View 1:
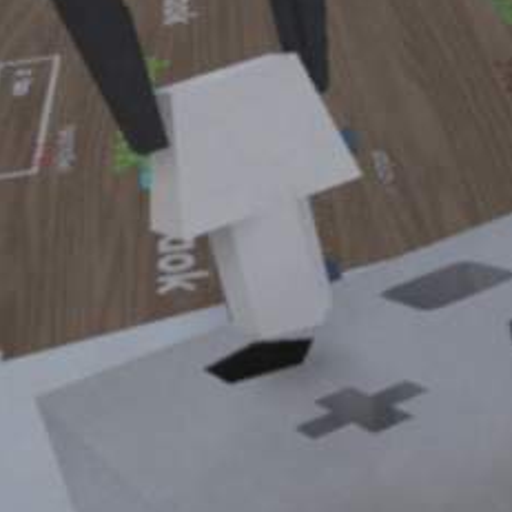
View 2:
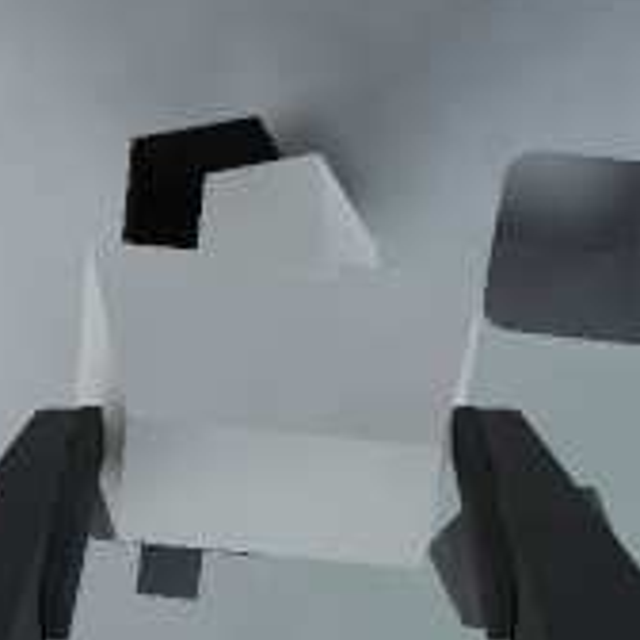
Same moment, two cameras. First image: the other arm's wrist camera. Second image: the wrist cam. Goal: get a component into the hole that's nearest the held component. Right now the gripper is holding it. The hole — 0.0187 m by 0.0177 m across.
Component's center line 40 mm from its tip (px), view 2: [277, 484]
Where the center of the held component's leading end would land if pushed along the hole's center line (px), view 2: [279, 210]

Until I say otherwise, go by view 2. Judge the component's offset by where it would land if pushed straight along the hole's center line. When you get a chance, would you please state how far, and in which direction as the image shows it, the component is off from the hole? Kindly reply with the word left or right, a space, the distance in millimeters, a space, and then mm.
right 6.4 mm

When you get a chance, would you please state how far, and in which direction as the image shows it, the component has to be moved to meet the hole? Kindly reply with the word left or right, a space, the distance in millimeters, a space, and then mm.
left 6.4 mm
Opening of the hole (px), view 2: [212, 206]
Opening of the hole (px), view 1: [260, 358]
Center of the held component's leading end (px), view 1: [286, 320]
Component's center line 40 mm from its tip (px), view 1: [223, 80]
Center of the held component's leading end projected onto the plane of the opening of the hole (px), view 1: [293, 345]
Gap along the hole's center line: 4.5 mm
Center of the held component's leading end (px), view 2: [279, 230]
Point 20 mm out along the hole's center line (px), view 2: [202, 307]
